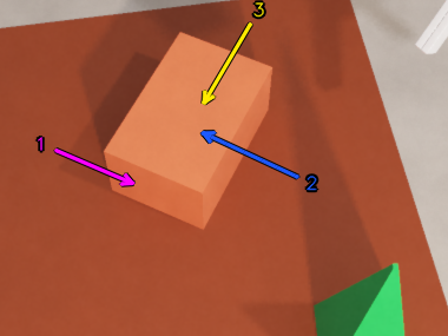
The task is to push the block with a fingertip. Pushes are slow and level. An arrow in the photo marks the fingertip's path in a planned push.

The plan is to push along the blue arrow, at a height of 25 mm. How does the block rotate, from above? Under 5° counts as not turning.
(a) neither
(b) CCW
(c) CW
a
